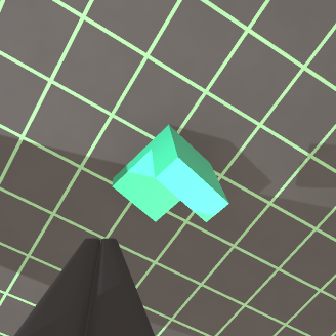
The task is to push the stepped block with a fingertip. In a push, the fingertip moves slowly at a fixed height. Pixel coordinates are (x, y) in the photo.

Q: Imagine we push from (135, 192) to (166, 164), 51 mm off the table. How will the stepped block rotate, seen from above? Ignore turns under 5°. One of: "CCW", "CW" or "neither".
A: CW
